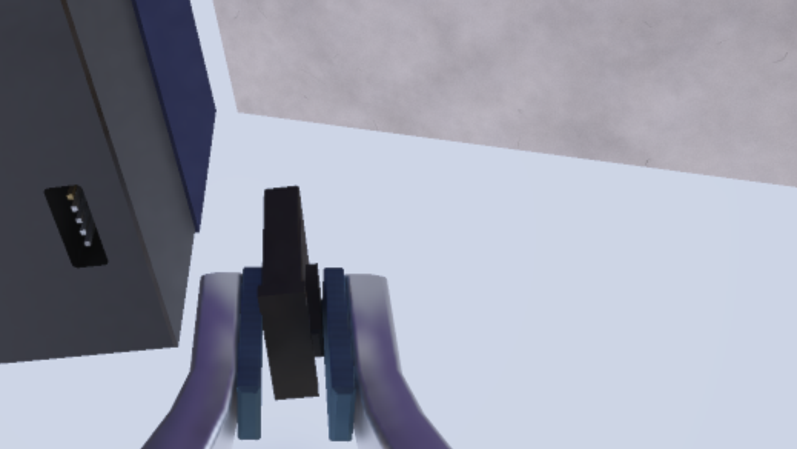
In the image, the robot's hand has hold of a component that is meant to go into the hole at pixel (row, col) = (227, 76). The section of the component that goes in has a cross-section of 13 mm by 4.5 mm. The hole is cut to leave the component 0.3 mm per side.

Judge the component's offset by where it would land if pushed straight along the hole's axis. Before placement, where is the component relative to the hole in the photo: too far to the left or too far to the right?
It's too far to the right.

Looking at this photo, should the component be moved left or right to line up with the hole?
It should be moved left.

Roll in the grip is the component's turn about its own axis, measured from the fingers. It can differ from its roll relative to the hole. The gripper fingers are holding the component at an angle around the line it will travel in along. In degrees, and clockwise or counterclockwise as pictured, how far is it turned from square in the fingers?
8 degrees, counterclockwise

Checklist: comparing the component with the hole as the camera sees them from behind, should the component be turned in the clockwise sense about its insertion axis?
No

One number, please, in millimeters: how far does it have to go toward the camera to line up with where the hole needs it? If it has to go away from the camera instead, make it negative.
-6.1 mm

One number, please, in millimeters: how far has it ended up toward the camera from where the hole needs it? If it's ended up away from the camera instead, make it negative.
+6.1 mm

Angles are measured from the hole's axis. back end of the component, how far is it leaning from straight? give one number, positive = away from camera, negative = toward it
-7°

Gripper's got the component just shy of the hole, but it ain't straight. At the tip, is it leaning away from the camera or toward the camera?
Away

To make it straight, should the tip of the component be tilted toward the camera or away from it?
The tip should be tilted 7° toward the camera.
